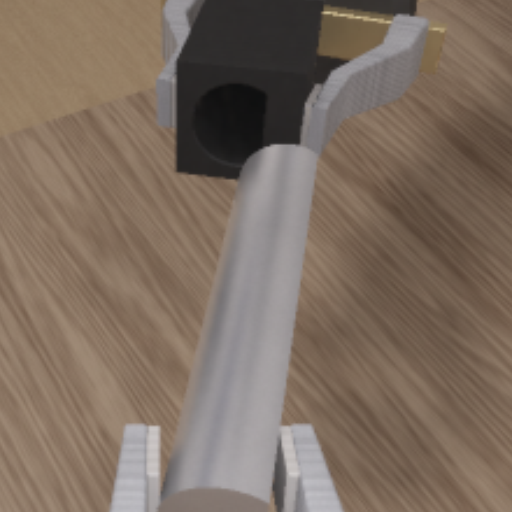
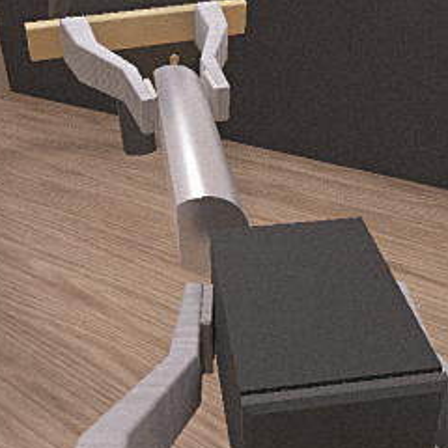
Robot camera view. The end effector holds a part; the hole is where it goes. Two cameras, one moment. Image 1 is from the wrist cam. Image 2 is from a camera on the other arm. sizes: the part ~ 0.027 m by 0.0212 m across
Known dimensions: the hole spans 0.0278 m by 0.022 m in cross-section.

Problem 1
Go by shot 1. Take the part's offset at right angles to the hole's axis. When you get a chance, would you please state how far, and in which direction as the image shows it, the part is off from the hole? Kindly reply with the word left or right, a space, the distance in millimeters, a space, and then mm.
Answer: right 18.5 mm
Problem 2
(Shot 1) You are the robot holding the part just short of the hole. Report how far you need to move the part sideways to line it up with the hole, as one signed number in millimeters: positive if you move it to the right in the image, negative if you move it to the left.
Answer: -18.5 mm
